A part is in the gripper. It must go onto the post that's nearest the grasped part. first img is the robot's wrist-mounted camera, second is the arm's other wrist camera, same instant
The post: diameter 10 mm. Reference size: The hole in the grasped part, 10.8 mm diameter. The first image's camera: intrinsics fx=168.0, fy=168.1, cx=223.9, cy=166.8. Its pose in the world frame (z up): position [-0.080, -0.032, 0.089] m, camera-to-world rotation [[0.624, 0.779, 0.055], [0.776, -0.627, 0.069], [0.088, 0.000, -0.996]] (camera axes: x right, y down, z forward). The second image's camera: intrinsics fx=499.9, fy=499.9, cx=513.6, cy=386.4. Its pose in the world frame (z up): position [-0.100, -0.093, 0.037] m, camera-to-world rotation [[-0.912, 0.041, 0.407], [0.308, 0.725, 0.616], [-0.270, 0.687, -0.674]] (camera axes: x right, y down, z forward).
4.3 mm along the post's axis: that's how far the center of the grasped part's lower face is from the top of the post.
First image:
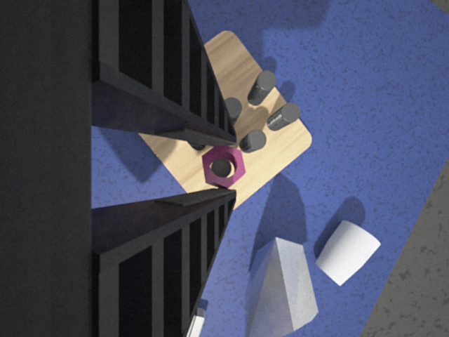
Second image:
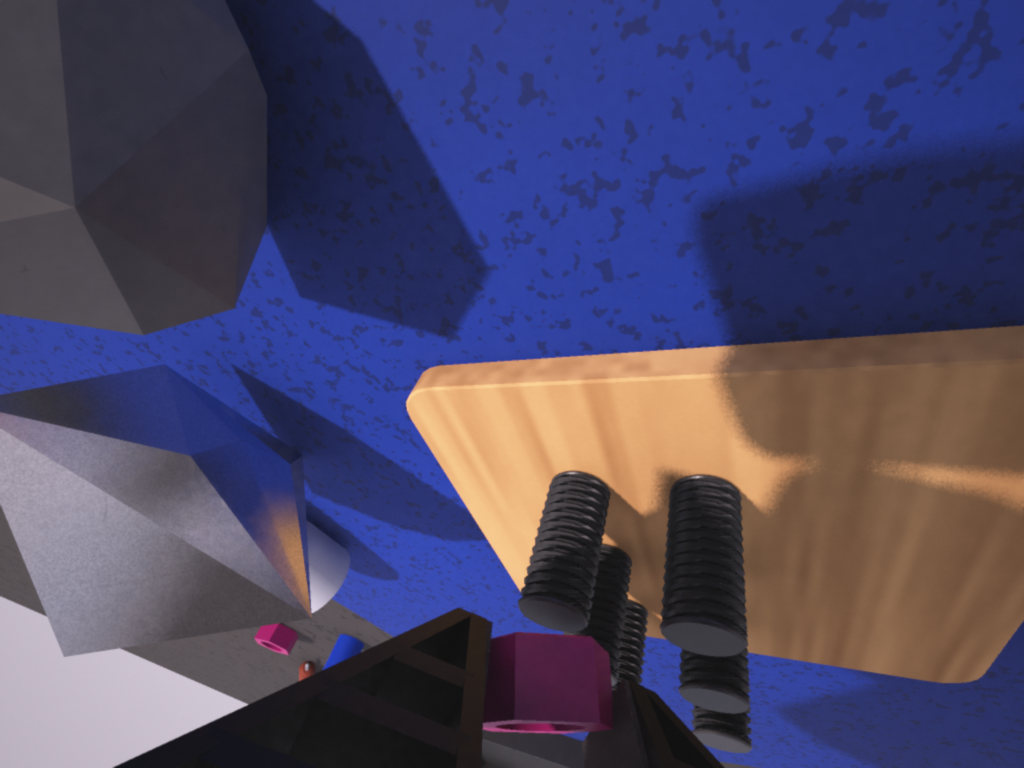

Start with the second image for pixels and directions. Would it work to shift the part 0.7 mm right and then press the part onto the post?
No. Tilt the part's back end 15° left and 6° closer to the camera, pivoting on its leading end. Then make that move, and slide it straight on.
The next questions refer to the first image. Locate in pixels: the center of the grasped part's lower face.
(221, 169)
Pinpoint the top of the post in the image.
(221, 168)
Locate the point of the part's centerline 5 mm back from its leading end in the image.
(222, 166)
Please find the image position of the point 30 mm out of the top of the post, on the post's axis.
(229, 168)
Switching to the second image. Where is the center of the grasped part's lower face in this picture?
(539, 647)
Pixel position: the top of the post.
(552, 616)
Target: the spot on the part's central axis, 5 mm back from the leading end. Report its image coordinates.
(540, 692)
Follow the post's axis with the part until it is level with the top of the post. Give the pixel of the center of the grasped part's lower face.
(547, 614)
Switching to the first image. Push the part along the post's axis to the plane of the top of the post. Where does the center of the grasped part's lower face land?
(221, 169)
